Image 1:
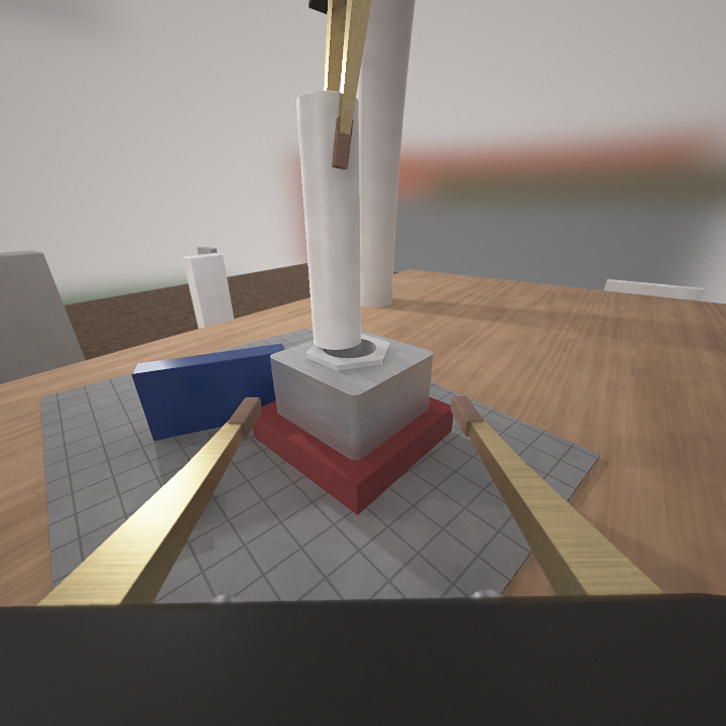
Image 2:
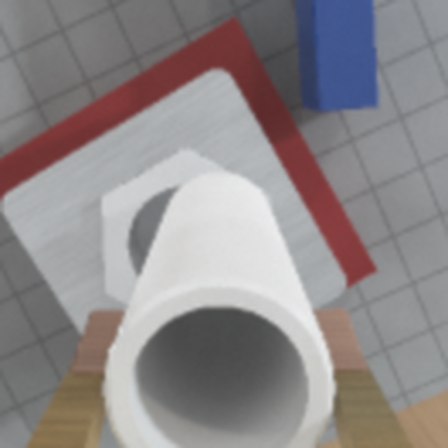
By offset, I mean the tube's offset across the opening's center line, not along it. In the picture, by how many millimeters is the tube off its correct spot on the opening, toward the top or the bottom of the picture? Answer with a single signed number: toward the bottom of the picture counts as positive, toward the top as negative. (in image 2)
-5.6 mm
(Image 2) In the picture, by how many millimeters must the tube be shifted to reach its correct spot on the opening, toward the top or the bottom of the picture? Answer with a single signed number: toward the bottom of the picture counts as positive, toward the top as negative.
+5.6 mm
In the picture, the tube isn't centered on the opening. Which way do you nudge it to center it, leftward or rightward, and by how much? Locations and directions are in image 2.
Leftward, 9.1 mm
